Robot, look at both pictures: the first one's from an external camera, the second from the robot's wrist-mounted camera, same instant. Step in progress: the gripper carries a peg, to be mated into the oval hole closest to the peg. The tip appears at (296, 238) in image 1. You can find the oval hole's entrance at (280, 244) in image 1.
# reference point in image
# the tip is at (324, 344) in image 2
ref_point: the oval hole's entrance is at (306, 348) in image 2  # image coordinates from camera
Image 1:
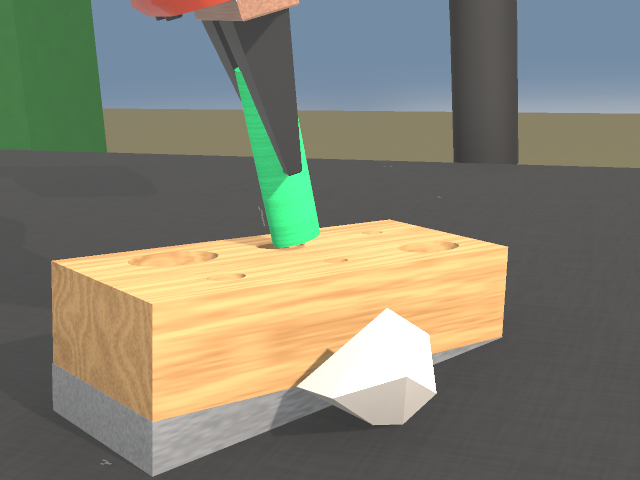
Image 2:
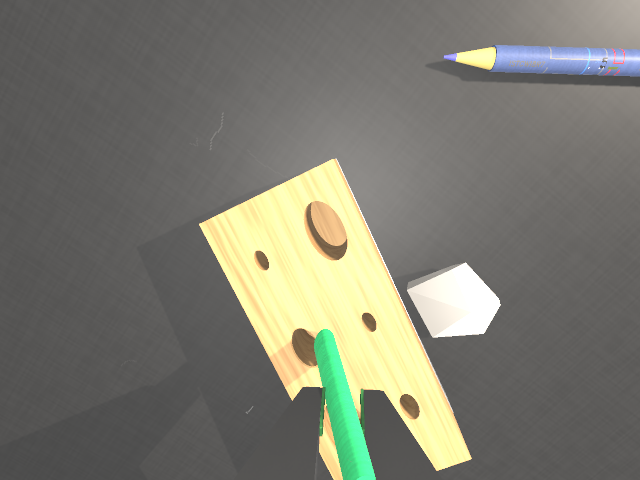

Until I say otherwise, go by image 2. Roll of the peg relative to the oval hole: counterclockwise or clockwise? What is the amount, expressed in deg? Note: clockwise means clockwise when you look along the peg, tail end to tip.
clockwise, 26 deg
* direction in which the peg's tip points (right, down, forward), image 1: [0.16, 0.87, 0.47]
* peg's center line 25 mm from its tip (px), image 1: (282, 170)
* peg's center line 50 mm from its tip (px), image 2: (354, 458)
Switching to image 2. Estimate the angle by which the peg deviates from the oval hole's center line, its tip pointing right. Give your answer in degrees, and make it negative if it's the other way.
-16
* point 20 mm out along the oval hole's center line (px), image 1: (282, 185)
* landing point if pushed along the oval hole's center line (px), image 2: (325, 340)
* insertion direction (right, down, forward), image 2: [0.08, -0.19, 0.98]
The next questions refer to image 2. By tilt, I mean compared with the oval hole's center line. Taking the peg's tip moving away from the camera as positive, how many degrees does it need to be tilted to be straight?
13°
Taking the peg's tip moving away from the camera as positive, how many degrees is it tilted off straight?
-13°
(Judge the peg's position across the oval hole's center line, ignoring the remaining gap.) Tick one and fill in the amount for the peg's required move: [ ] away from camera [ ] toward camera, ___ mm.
Away from camera, 5 mm
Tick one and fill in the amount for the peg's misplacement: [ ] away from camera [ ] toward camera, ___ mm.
Toward camera, 5 mm
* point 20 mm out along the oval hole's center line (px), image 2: (300, 373)
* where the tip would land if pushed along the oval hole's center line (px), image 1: (296, 249)
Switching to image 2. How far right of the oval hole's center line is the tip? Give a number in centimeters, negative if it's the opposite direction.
0.7
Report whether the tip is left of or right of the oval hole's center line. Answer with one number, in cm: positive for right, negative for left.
0.7
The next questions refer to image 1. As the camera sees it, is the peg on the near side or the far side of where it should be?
the near side
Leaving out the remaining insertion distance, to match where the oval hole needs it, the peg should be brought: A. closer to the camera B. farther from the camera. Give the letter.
B
